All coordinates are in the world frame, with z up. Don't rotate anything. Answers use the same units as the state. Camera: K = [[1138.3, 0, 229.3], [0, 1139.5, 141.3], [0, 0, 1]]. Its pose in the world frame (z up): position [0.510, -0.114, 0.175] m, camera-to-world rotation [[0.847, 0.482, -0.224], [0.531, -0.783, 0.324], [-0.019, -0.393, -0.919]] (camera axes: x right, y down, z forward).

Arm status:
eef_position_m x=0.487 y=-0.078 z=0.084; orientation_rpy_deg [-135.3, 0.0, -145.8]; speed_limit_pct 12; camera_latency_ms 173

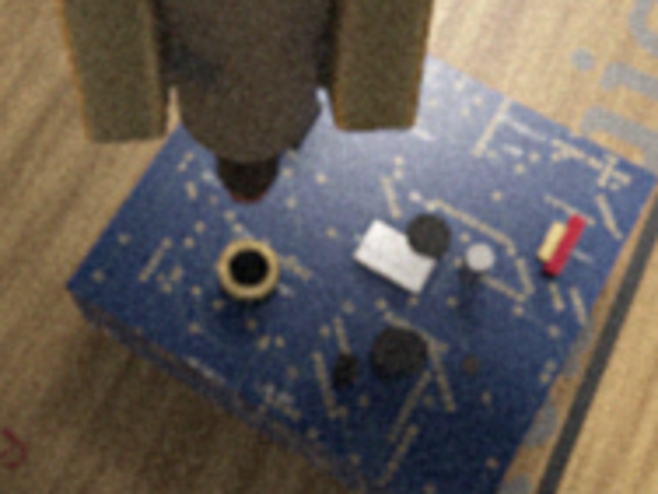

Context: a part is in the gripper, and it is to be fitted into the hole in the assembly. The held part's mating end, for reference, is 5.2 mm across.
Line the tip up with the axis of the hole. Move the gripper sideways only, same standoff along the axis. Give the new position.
x=0.488 y=-0.080 z=0.084

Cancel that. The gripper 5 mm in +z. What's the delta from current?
x=0.000 y=0.000 z=0.005
